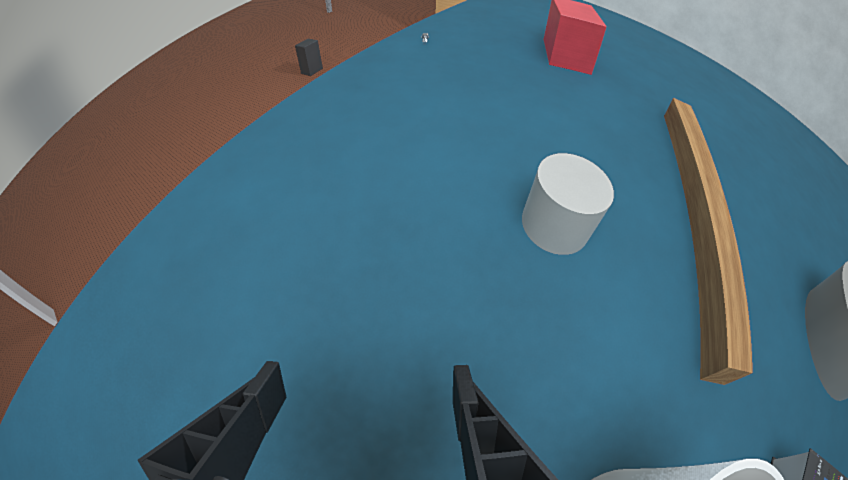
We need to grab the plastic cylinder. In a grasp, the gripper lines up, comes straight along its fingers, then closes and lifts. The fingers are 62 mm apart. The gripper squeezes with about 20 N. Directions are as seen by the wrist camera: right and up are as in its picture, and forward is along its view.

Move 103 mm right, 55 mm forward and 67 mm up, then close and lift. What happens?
It slips out of the fingers as they lift.

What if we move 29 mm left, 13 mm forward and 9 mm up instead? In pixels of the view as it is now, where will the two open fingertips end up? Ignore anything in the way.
[233, 341] and [375, 348]

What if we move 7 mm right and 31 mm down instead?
[309, 450] and [468, 453]

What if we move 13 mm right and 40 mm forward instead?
[340, 350] and [473, 349]

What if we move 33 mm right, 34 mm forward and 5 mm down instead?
[380, 365] and [516, 360]

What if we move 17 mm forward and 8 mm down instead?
[300, 382] and [449, 385]

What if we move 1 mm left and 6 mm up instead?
[279, 366] and [450, 370]
